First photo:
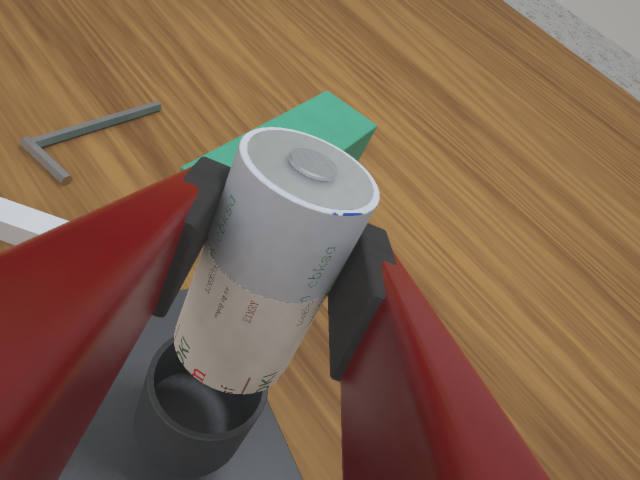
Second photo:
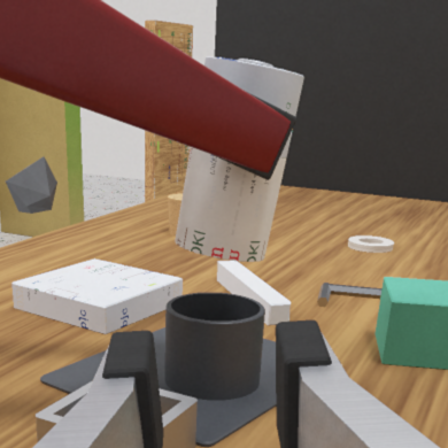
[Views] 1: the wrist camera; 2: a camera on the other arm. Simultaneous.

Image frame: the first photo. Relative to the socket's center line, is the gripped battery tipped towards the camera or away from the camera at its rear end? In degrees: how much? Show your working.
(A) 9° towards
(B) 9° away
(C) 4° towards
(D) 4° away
Bottom at [232, 344]
50 mm back along its center line: [294, 206]
If it were straight, that would be at [290, 226]
The difference has a component of 21.8 px away from the camera
At about 2.9 px/mm, that's 21.8 / 2.9 = 7.5 mm
Its rear end leans asin(7.5 / 50) = 9° that way, so its bottom points towards the camera
Answer: B
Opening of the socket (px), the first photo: [210, 380]
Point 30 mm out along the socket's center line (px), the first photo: [235, 327]
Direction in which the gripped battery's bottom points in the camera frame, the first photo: [-0.38, 0.75, 0.55]
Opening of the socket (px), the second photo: [215, 306]
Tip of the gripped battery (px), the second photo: [219, 250]
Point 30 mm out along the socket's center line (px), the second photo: [219, 226]
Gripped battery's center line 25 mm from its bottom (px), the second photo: [233, 179]
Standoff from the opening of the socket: 21.6 mm
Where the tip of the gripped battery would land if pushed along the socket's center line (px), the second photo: [216, 307]
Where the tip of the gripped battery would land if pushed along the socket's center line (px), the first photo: [214, 381]
